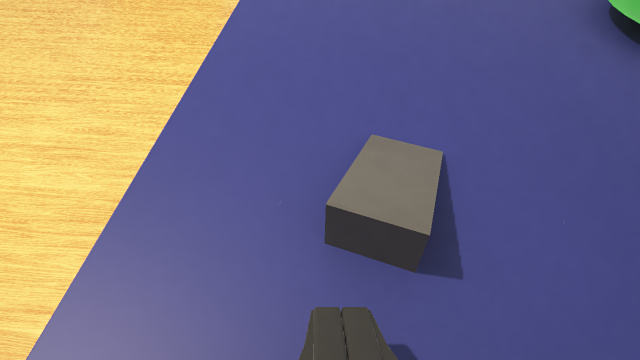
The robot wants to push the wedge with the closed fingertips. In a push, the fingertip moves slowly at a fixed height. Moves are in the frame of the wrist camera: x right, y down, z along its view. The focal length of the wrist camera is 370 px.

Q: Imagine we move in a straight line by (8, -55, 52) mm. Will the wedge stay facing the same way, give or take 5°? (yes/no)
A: no
